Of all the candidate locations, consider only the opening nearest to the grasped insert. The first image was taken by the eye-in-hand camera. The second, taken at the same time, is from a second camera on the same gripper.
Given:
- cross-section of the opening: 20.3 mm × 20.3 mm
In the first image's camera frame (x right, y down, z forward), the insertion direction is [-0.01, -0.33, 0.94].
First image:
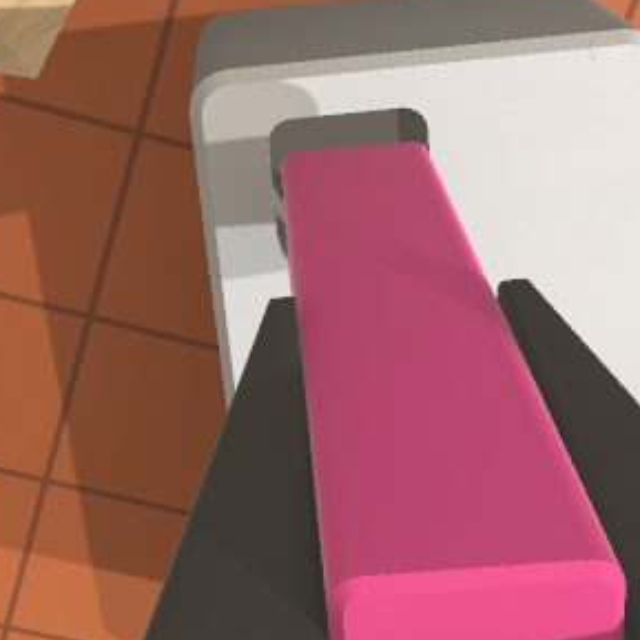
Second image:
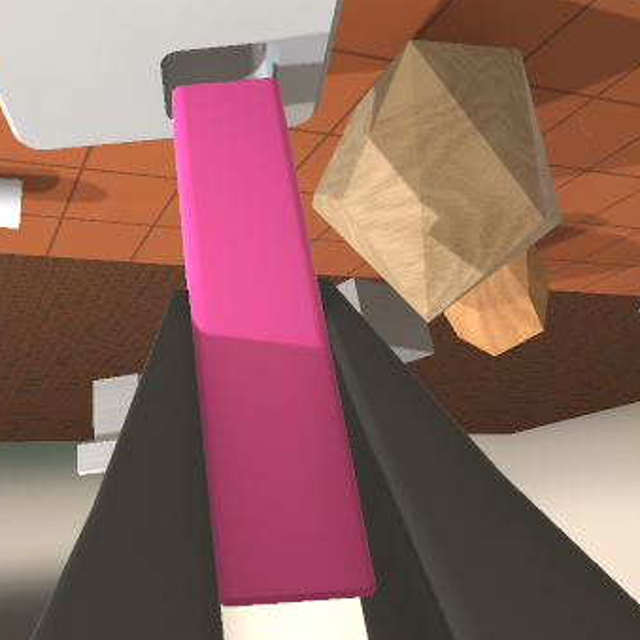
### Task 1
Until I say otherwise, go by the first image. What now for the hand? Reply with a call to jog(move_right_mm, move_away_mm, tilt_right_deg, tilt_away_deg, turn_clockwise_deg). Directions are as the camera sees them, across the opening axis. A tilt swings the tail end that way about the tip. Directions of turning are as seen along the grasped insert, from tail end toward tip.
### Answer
jog(0.1, -0.6, 0, -1, -1)
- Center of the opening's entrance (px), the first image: [351, 188]
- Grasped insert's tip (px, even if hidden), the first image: [357, 211]
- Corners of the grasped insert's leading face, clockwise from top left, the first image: [287, 155], [421, 145], [424, 265], [295, 275]
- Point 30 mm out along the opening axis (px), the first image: [380, 295]
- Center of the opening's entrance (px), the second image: [219, 84]
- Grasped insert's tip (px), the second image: [223, 111]
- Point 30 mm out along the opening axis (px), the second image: [239, 236]
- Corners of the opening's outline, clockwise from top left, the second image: [159, 52], [281, 40], [272, 112], [167, 123]
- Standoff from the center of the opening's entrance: 6 mm
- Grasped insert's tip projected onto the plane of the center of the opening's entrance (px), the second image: [219, 82]
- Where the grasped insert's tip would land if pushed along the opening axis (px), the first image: [352, 192]
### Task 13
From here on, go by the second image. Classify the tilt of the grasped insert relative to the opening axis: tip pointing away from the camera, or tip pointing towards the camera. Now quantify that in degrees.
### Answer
1° away
